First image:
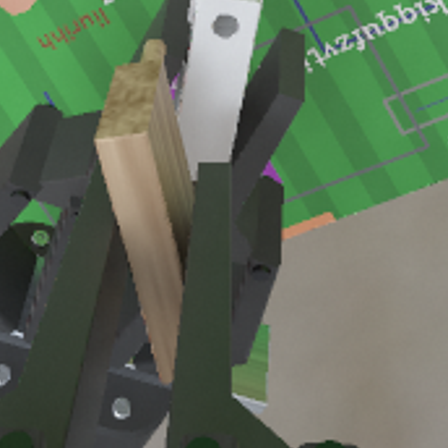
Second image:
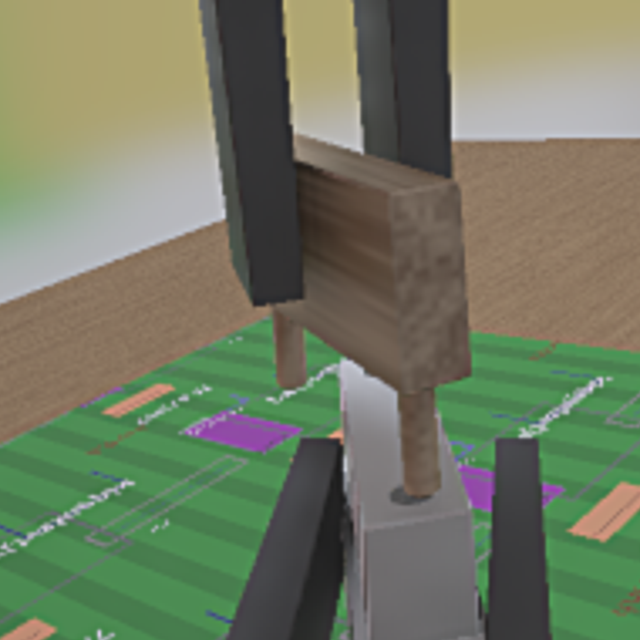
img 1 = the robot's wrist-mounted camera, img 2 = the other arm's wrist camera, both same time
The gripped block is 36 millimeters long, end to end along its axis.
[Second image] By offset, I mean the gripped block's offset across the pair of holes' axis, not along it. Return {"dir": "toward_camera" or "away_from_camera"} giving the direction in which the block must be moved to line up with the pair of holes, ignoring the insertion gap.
{"dir": "away_from_camera"}
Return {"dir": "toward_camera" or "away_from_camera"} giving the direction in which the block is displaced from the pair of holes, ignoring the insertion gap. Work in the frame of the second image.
{"dir": "toward_camera"}
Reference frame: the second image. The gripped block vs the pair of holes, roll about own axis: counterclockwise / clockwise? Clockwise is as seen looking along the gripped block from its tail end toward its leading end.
counterclockwise
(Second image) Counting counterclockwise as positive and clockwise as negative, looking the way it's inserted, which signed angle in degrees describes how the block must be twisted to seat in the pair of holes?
-20°
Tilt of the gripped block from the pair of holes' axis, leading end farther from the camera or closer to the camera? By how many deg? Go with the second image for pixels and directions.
0°
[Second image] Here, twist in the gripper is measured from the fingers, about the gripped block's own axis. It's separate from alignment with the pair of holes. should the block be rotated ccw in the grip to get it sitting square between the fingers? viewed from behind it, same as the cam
no
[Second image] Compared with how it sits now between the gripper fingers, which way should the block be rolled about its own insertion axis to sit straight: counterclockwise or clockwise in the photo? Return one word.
clockwise
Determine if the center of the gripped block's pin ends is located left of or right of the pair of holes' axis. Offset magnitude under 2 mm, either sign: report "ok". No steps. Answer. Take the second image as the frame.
left
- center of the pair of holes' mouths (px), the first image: [209, 111]
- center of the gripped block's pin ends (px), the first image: [176, 131]
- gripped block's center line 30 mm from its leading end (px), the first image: [158, 240]
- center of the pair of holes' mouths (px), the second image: [394, 423]
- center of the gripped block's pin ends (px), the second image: [350, 432]
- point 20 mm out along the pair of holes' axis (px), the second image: [384, 276]
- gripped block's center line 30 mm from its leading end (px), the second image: [333, 202]
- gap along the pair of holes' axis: 2 mm
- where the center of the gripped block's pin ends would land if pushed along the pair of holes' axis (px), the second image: [351, 445]
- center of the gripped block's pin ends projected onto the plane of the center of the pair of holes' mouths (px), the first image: [177, 126]
